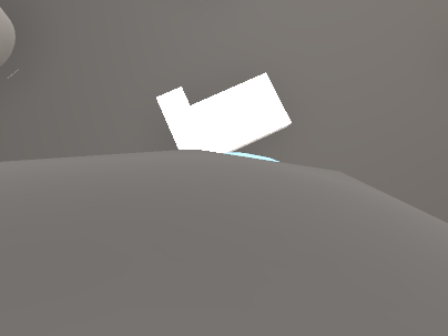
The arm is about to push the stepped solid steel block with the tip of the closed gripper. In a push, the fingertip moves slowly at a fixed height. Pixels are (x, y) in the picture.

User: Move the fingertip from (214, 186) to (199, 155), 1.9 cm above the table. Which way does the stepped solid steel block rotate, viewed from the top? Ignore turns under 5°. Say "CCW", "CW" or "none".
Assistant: CW
